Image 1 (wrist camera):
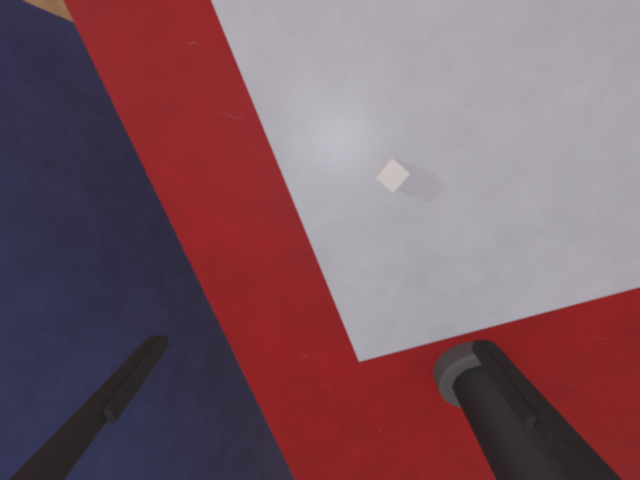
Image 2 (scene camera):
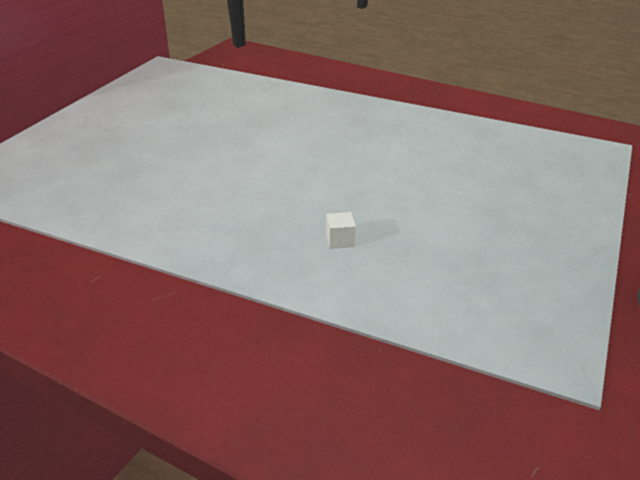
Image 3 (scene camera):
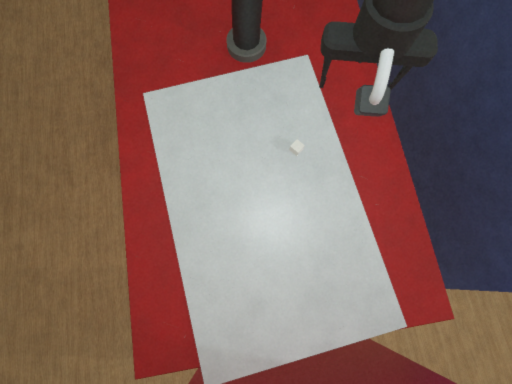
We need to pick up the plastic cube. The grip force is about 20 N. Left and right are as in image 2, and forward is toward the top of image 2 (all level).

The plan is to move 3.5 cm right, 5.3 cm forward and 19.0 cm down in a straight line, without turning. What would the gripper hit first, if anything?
Nothing
